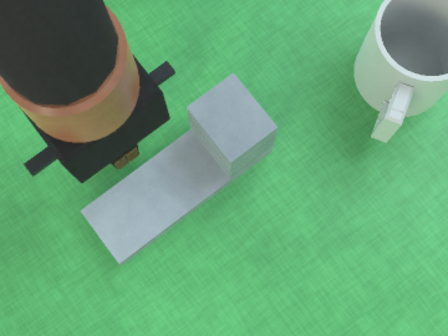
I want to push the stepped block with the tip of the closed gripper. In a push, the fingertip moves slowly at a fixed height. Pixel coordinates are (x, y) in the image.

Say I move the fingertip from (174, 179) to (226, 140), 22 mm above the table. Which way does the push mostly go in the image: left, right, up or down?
right

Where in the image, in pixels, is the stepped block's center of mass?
(204, 154)

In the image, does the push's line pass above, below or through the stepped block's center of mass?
Through it

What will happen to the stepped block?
It slides along with almost no turn.
